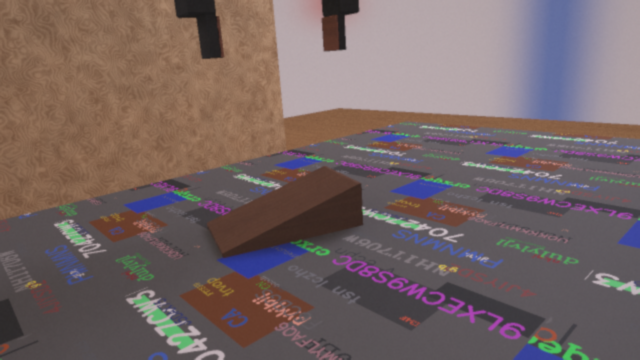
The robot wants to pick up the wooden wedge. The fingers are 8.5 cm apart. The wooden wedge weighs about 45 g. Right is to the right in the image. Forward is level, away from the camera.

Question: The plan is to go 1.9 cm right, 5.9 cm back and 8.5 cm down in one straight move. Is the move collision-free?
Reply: Yes
